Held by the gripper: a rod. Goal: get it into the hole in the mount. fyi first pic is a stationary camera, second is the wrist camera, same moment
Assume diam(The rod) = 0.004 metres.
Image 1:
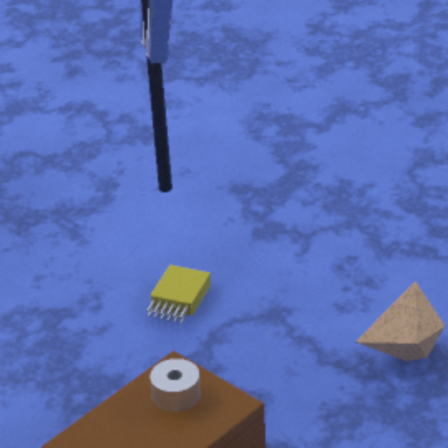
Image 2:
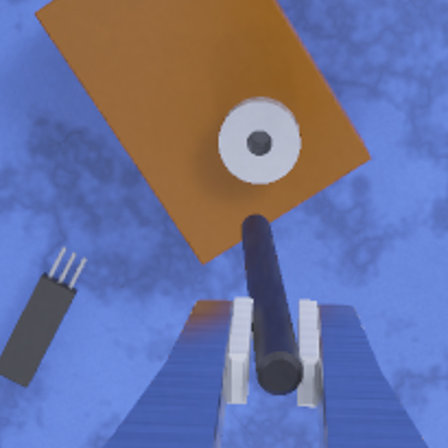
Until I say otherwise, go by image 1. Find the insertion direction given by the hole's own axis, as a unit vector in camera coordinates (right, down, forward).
[0.00, 0.79, 0.61]
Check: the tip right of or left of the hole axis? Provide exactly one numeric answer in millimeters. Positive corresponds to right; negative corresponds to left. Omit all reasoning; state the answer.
1.8
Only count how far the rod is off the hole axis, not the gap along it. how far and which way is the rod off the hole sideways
1.8 mm right
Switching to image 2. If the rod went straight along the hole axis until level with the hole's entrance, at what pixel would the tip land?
(265, 154)
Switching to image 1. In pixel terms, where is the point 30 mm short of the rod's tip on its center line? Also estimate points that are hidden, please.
(157, 98)
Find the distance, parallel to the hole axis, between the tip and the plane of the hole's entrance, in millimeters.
70.3 mm
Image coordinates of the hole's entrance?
(174, 375)
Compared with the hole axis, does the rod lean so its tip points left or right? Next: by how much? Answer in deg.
0°
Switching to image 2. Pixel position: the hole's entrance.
(259, 143)
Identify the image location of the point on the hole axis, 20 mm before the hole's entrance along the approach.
(256, 158)
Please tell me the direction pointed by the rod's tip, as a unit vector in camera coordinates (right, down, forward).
[-0.06, -0.27, 0.96]
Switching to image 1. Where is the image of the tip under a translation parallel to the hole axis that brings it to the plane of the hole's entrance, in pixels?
(180, 371)
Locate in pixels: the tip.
(165, 190)
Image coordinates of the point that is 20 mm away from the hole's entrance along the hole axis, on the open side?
(170, 326)
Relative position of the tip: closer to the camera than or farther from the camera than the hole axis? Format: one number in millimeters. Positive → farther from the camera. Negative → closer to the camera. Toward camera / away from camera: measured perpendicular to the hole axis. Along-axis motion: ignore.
1.4
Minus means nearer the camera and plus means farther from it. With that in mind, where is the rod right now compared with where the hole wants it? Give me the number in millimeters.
+1.4 mm
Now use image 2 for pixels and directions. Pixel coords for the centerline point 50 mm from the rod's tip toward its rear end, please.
(273, 333)
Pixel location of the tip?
(255, 228)
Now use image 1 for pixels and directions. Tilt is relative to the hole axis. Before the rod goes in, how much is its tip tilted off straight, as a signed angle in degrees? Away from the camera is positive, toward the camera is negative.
-3°
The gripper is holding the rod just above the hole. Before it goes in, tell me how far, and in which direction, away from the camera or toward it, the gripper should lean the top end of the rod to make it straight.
3 degrees, toward the camera
